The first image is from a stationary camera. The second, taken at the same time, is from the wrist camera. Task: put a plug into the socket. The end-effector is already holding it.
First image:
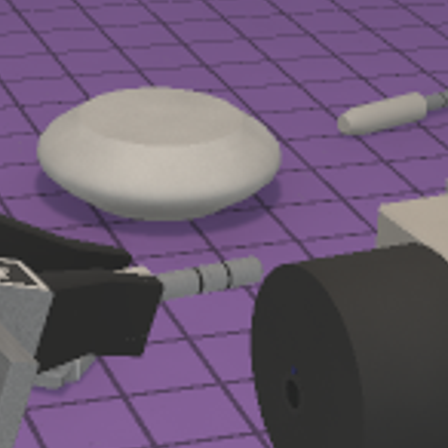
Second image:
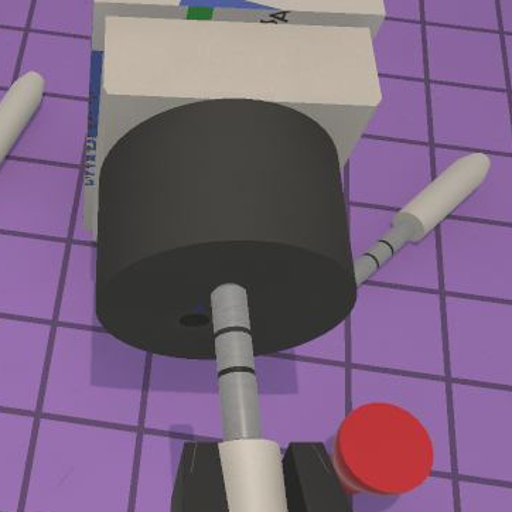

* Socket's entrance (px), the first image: [292, 393]
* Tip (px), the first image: [258, 268]
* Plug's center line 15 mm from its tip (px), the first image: [202, 279]
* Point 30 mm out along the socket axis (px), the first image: [182, 415]
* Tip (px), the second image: [227, 289]
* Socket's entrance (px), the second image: [194, 320]
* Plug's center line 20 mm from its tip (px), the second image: [238, 392]
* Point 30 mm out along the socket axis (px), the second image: [198, 443]
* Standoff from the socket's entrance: 11 mm
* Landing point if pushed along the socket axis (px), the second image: [224, 237]
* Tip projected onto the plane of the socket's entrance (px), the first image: [300, 261]

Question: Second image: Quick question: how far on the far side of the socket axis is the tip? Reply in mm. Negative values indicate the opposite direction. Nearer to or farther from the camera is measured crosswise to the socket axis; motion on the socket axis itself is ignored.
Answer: -35

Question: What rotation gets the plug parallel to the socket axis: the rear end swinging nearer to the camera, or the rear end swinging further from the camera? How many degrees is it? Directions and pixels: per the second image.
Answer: 0.6 degrees nearer

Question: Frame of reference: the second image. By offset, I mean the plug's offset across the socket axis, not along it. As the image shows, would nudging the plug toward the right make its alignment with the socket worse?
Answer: Yes

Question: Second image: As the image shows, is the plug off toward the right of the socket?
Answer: Yes

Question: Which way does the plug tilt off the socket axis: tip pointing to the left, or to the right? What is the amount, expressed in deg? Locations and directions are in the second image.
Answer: 2.2 degrees left
